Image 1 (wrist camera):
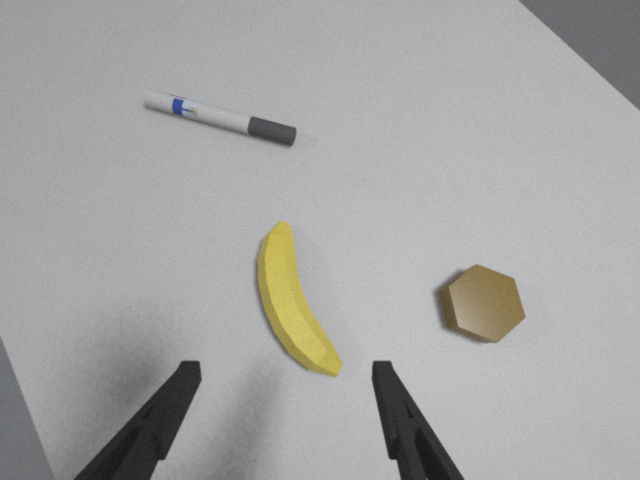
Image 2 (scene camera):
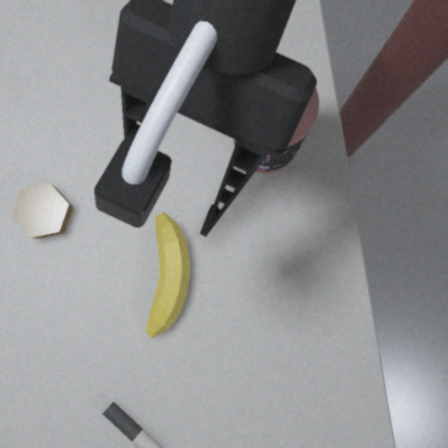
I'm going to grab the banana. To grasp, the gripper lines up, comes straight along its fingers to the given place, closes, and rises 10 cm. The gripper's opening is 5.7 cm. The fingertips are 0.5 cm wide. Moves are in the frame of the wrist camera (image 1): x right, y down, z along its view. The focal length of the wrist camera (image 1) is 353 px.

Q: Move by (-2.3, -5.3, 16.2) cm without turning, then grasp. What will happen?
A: It slips out of the fingers as they lift.
